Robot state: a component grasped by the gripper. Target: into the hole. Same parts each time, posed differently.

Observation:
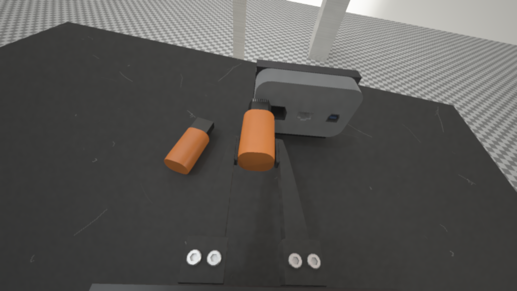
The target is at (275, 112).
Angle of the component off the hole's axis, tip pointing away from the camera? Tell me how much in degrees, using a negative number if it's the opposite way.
3.4
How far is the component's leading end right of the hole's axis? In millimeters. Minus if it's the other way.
-13.3
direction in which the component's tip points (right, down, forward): [0.05, -0.75, 0.66]

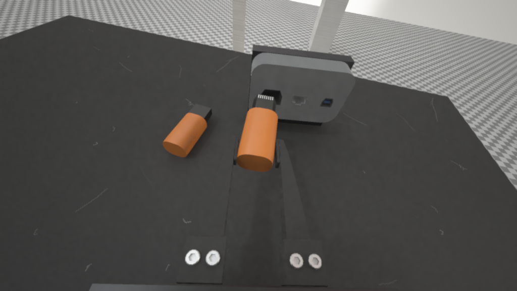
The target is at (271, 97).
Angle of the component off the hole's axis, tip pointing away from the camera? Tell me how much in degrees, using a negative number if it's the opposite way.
-2.0
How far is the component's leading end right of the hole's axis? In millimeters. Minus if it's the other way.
-5.5
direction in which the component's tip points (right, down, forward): [0.13, -0.80, 0.58]

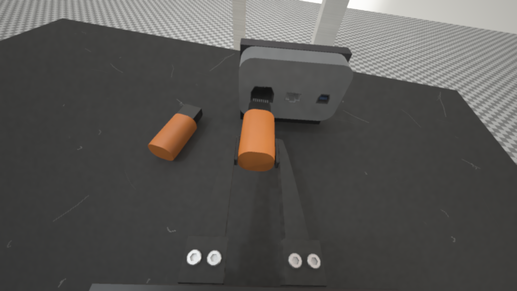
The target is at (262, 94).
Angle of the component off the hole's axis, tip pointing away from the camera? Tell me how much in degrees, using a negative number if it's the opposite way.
3.6
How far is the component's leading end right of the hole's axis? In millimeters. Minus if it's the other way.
-2.1
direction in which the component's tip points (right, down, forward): [0.04, -0.74, 0.67]

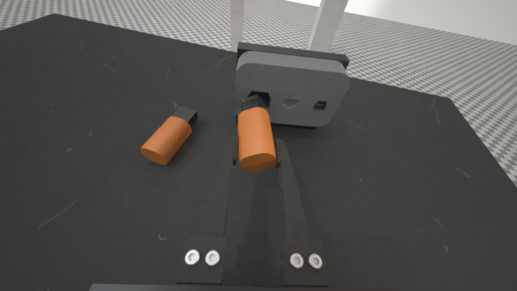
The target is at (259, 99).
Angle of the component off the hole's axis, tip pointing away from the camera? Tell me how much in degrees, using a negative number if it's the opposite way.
-0.4
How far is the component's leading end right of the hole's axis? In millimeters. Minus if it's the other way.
-5.6
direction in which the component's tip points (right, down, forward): [-0.09, -0.79, 0.61]

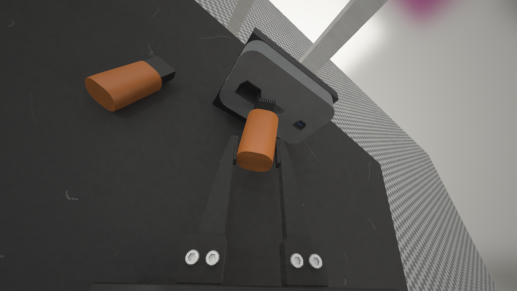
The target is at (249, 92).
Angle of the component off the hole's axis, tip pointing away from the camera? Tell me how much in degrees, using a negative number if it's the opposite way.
0.0
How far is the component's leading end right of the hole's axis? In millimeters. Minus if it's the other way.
15.3
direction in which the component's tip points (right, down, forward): [0.15, -0.74, 0.65]

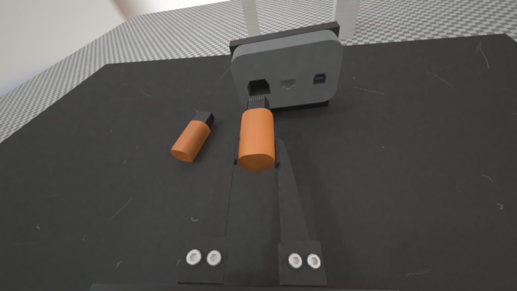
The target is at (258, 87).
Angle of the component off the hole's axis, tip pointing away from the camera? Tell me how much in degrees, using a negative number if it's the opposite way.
-0.1
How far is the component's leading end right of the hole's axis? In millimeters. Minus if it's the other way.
0.0
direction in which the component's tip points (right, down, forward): [0.02, -0.78, 0.62]
